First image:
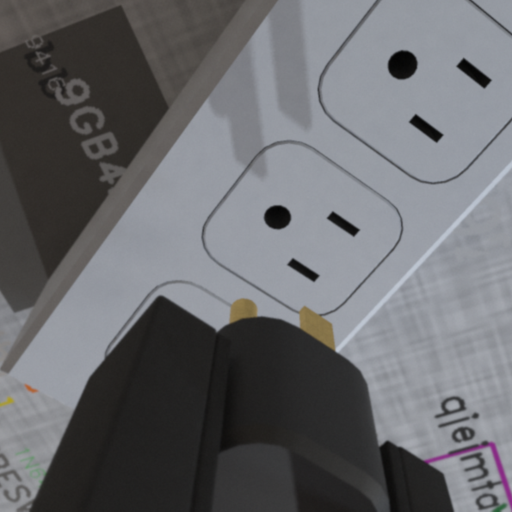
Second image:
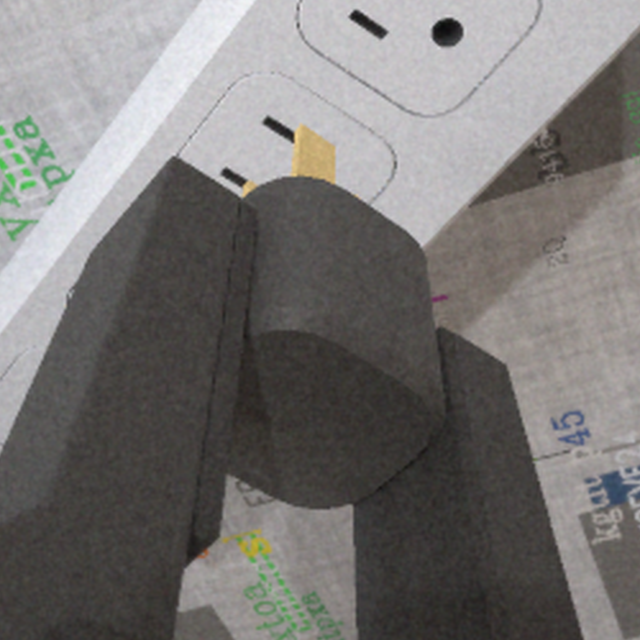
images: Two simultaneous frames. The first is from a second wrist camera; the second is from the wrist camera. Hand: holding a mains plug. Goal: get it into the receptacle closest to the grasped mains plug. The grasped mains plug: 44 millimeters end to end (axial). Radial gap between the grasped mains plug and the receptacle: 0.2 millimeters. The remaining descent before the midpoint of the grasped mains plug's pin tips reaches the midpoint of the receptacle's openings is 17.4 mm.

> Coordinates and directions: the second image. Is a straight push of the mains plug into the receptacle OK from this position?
Not yet. Move the mains plug 5.3 mm left and 9.5 mm away from the camera. Then slide it straight in.
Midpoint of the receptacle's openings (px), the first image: (302, 233)
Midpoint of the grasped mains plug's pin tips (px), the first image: (270, 325)
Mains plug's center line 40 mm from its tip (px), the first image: (270, 501)
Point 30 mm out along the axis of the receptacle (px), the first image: (305, 323)
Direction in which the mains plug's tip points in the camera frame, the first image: [-0.03, -0.42, 0.91]
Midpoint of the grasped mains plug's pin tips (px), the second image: (316, 183)
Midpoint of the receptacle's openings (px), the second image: (283, 170)
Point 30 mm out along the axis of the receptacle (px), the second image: (274, 288)
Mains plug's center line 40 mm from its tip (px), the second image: (305, 395)
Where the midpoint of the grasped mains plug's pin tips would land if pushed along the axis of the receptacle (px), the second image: (317, 124)
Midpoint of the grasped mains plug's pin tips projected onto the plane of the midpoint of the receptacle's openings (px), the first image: (272, 274)
